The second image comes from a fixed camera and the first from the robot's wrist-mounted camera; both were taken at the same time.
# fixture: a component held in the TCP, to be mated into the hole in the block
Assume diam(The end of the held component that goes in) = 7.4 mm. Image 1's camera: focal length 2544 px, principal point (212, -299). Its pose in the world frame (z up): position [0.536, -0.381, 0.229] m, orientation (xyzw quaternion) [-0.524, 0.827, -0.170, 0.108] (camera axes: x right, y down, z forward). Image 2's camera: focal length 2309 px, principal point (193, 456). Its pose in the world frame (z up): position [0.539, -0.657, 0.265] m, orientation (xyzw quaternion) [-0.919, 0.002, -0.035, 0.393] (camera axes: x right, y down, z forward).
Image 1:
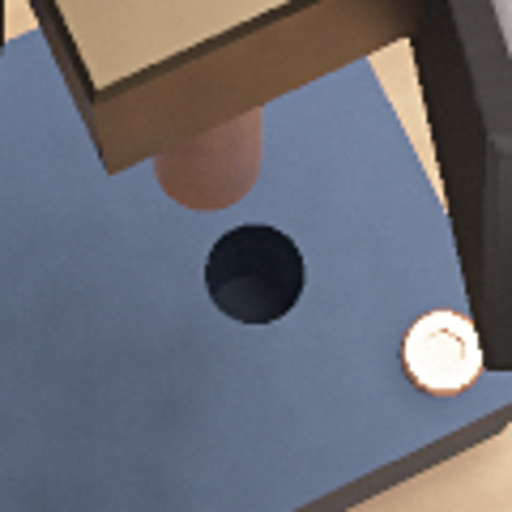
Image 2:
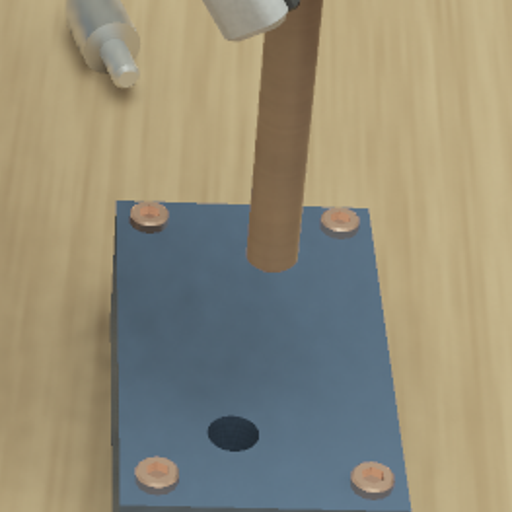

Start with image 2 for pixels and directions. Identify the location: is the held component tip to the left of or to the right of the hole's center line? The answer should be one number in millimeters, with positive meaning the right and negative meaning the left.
2.9
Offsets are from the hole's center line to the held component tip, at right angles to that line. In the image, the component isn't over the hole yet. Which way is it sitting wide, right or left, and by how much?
Right, 2.9 mm
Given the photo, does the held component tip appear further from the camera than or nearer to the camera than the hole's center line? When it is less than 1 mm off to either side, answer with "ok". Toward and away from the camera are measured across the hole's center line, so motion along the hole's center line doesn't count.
Further
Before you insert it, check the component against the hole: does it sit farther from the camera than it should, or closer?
Farther
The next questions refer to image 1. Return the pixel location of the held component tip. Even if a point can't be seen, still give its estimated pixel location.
(206, 159)
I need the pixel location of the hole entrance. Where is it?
(254, 273)
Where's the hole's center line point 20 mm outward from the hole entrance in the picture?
(259, 221)
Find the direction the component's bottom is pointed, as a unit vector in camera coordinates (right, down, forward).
[0.01, 0.38, 0.93]
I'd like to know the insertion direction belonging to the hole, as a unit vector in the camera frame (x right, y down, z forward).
[0.00, 0.39, 0.92]
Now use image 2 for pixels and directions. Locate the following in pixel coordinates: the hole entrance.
(233, 433)
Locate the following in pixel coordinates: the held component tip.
(271, 261)
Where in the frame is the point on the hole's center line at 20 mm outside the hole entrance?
(243, 333)
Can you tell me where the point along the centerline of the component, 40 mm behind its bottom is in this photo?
(293, 21)
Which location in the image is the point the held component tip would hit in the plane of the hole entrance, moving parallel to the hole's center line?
(253, 422)
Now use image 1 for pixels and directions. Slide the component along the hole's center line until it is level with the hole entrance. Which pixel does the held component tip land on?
(207, 250)
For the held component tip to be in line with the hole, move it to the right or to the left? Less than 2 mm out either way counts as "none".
Right
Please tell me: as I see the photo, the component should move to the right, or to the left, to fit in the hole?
To the right
